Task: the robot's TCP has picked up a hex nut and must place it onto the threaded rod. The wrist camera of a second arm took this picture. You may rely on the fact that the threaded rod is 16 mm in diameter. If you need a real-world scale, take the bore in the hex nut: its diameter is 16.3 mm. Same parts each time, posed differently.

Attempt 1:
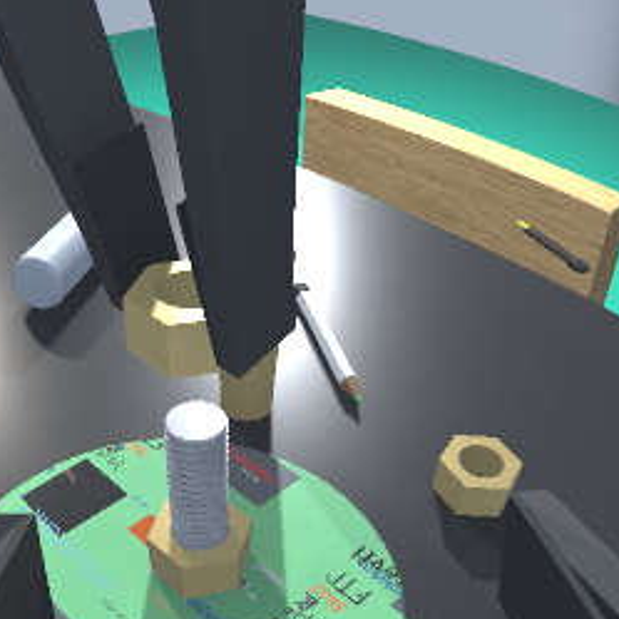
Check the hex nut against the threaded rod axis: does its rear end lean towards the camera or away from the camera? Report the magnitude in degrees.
0°
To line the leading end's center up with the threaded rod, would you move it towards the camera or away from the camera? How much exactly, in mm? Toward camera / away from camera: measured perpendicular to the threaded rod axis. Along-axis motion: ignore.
0.0 mm
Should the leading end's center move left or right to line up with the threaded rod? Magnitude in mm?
0.0 mm
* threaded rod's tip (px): (195, 420)

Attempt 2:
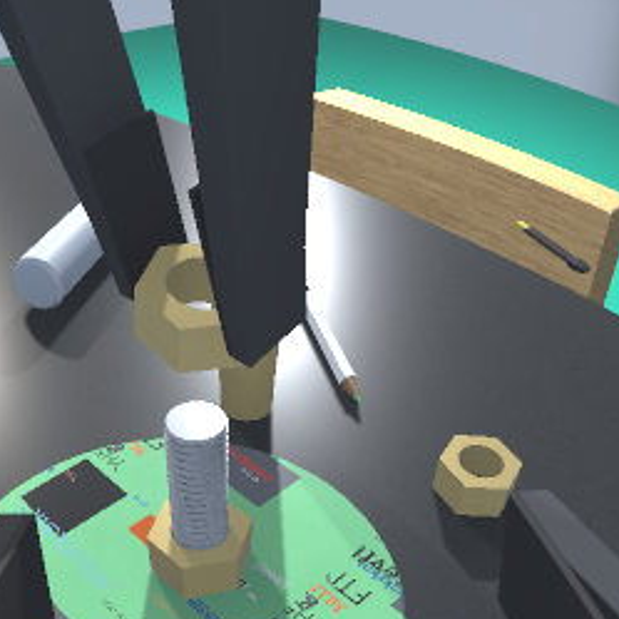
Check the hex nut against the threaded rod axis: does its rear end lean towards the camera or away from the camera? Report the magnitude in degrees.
towards, 13°
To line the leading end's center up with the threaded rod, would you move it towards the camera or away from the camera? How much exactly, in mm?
towards, 1.3 mm
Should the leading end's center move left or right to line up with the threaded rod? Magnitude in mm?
left, 1.7 mm
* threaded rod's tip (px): (195, 420)

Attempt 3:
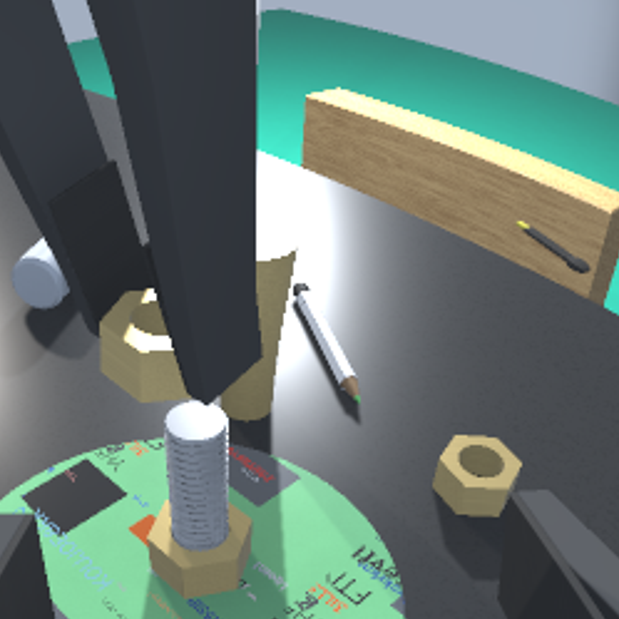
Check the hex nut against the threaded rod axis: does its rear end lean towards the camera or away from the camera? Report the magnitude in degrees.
away, 1°
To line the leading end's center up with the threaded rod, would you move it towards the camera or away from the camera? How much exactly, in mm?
towards, 3.0 mm
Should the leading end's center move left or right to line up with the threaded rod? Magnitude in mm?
right, 6.7 mm
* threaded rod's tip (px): (195, 420)

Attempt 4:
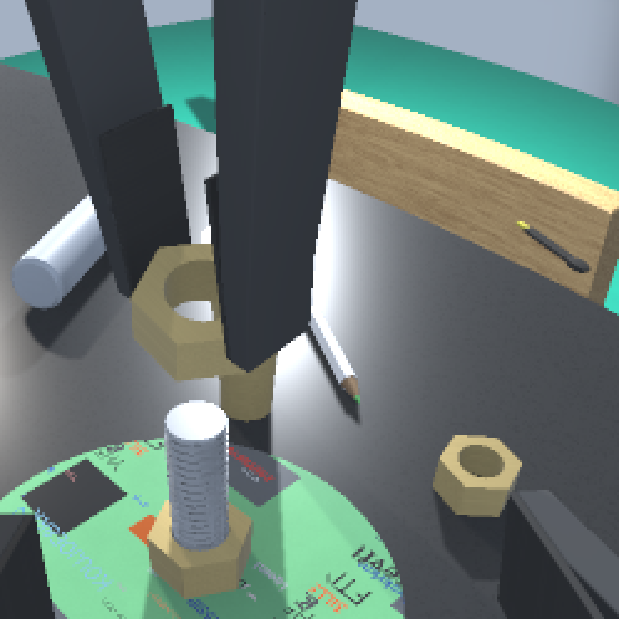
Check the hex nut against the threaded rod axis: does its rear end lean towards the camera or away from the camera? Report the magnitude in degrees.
towards, 20°
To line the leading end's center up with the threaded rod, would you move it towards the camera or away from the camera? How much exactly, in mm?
away, 1.4 mm
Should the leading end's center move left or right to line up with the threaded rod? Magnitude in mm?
left, 1.6 mm
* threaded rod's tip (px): (195, 420)

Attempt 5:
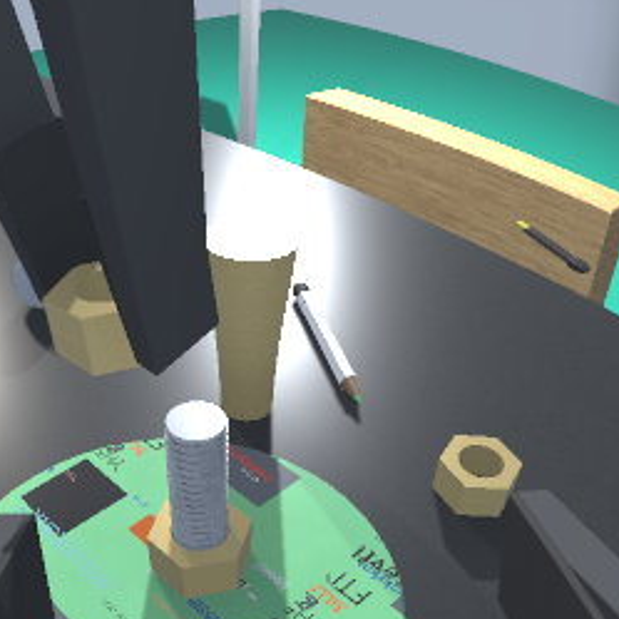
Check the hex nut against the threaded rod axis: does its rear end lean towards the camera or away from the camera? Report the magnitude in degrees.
away, 4°
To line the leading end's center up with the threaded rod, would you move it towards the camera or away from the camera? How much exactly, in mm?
away, 1.7 mm
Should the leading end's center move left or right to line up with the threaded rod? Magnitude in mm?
right, 15.5 mm
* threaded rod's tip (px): (195, 420)
